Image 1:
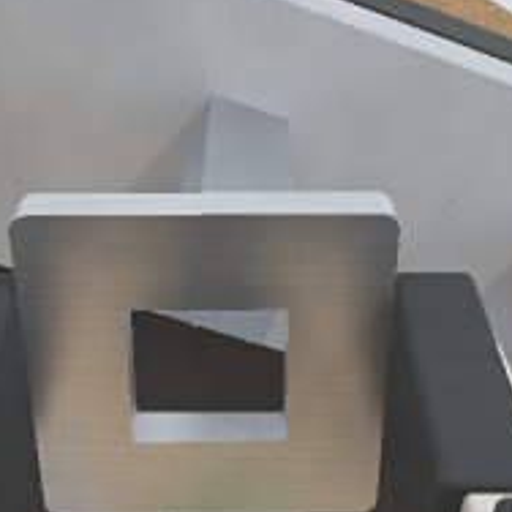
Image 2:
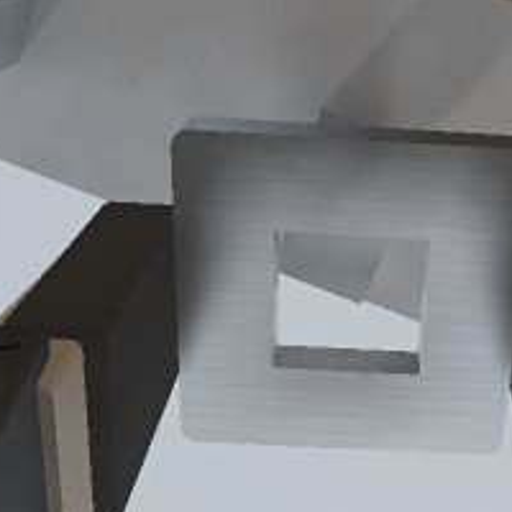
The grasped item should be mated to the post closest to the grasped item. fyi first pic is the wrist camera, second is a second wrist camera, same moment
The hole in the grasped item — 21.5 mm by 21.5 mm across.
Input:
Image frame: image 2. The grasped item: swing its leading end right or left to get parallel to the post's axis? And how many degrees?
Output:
left, 1.0 degrees
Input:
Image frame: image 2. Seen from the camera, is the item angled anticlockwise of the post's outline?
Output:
Yes
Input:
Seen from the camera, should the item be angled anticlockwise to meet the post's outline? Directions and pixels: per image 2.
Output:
No
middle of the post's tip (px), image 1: (231, 289)
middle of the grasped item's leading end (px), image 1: (208, 351)
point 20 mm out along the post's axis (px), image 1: (229, 363)
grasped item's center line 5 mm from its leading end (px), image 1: (208, 370)
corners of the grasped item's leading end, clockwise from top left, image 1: (16, 192), (393, 190), (369, 482), (53, 485)
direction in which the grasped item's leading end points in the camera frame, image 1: [-0.01, -0.52, 0.86]
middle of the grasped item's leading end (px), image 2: (350, 285)
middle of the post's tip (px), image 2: (334, 244)
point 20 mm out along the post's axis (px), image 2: (330, 292)
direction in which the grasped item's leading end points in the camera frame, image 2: [-0.02, -0.42, 0.91]
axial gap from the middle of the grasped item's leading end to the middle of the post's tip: 17 mm
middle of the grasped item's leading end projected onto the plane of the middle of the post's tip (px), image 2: (352, 245)
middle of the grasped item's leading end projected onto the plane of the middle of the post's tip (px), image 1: (212, 288)
